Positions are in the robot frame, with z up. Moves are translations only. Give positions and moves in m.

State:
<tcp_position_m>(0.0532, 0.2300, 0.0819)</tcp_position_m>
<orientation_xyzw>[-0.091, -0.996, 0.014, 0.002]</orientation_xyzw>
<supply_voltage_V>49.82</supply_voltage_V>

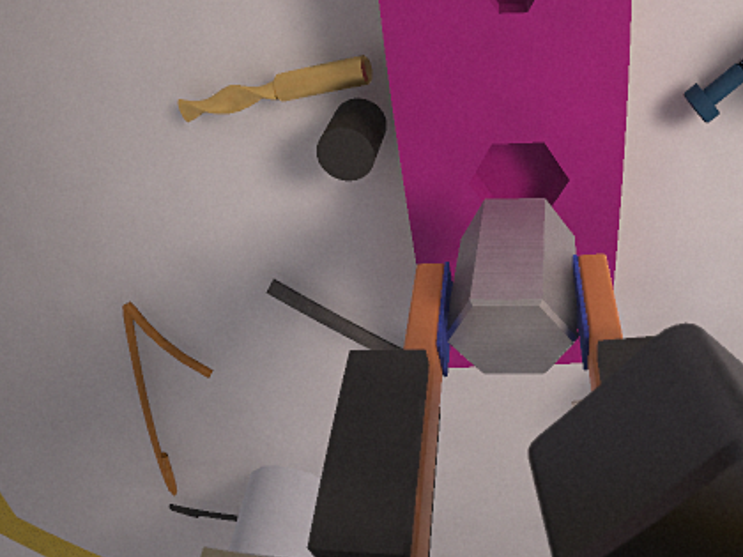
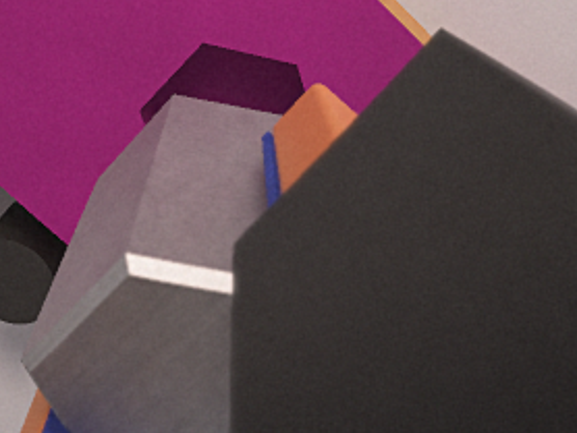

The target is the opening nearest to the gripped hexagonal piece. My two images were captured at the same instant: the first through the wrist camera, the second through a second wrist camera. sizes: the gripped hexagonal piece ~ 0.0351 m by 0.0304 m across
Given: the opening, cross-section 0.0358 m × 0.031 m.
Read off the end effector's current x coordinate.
0.0532
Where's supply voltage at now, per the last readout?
49.82 V
